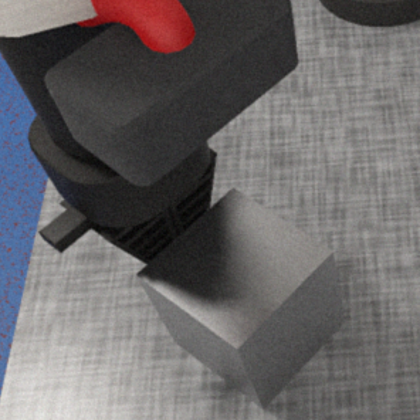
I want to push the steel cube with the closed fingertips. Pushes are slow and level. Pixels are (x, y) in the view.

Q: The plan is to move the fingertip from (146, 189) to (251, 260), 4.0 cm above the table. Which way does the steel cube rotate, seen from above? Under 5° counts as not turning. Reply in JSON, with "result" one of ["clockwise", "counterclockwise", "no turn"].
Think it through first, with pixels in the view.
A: In the view, it goes mostly right.
The center of mass is at (248, 300). Projected to the push's height, it's at (243, 286).
The push's line passes above the center of mass.
Pushing right, above the center of mass, turns it clockwise.
Answer: {"result": "clockwise"}
